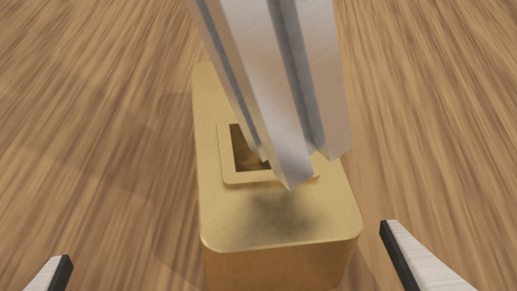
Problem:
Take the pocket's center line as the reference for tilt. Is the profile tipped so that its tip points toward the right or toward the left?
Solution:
Its tip points toward the right.
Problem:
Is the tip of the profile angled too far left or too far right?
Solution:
Too far right
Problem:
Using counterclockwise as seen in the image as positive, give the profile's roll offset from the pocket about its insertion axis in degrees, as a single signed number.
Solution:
24
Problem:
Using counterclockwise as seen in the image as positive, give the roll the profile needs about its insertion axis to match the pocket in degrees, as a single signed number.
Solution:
-24
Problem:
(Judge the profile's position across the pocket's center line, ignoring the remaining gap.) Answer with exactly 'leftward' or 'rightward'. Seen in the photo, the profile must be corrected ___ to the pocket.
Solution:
leftward
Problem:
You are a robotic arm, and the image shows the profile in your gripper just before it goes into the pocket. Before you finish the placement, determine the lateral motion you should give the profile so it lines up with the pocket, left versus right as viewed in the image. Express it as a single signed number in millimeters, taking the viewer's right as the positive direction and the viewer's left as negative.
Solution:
-9.5 mm
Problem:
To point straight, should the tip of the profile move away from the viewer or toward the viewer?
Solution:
toward
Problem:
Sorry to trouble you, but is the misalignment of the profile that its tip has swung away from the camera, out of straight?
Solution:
Yes
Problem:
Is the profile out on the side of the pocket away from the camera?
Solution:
No
